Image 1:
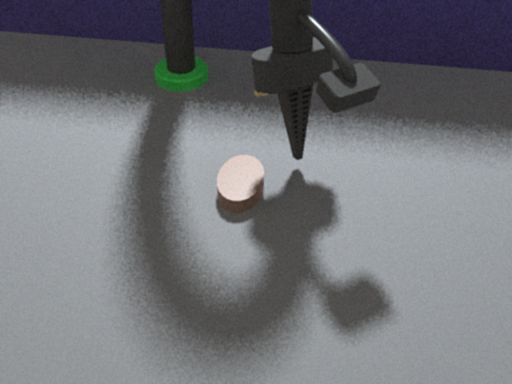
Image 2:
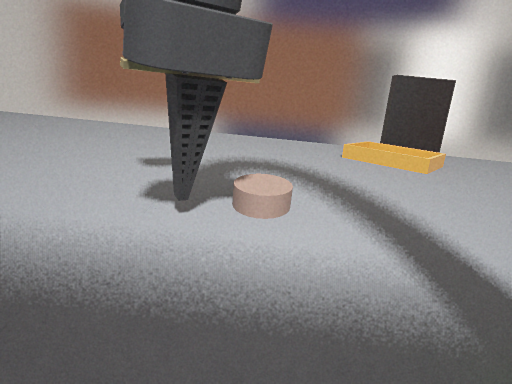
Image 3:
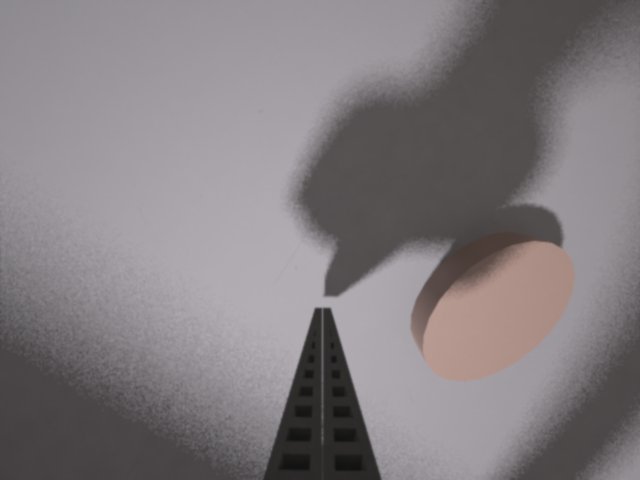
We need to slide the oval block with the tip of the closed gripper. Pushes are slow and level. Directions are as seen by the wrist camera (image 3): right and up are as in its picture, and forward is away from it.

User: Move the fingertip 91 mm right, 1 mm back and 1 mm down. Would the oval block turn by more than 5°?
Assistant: Yes.
